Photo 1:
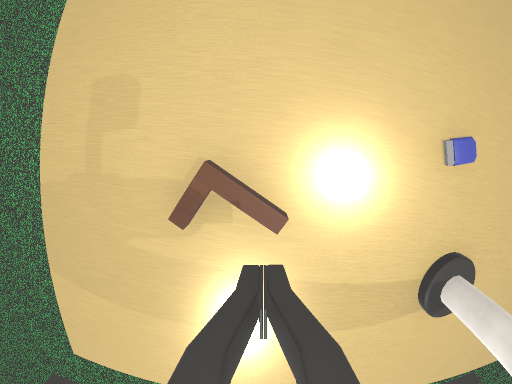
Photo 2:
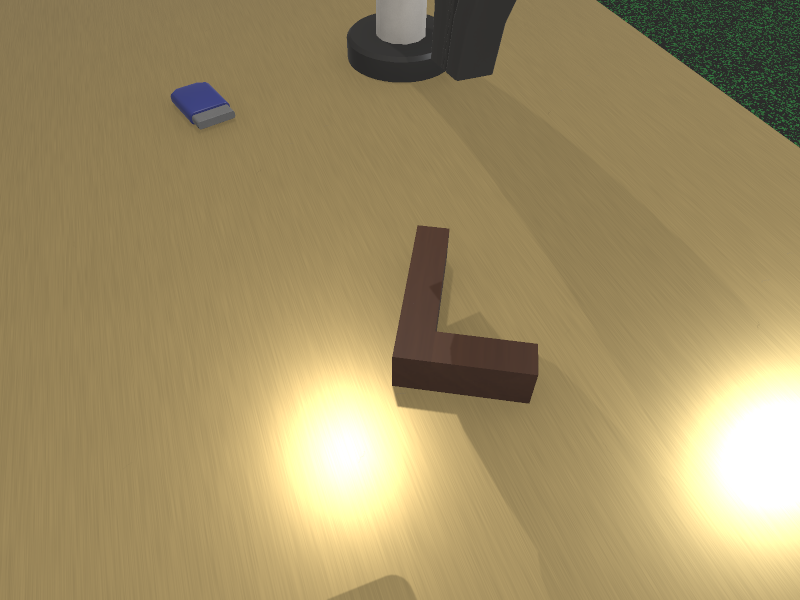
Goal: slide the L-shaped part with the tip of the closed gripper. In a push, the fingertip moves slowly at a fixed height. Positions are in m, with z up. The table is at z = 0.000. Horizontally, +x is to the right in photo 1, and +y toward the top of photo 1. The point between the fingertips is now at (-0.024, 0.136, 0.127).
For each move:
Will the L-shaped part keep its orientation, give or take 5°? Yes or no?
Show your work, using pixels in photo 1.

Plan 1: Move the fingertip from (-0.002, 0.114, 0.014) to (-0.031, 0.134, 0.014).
Center of mass: (224, 198)
Path: (285, 242) to (255, 222)
Looking along the push, its line passes 0.002 m left of the center of mass.
That leaves almost no lever to turn it.
Answer: Yes
